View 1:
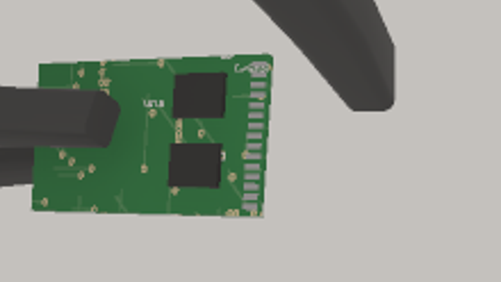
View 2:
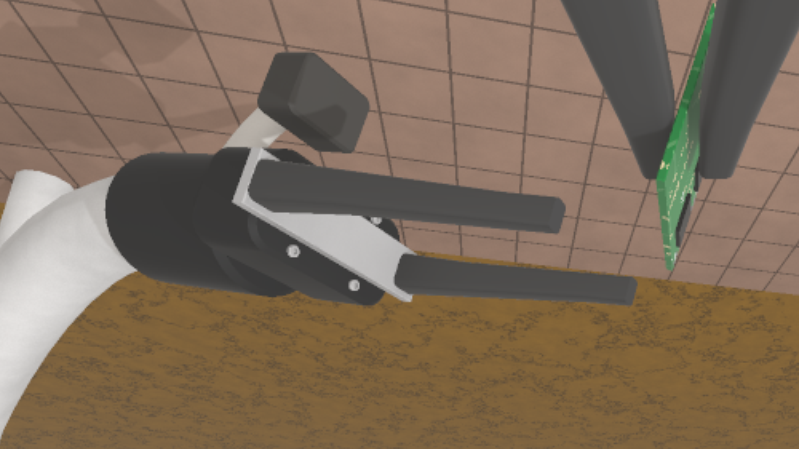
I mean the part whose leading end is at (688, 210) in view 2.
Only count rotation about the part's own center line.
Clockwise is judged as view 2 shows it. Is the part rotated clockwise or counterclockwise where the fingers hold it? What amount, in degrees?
17.7 deg clockwise
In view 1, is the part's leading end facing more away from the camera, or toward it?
toward
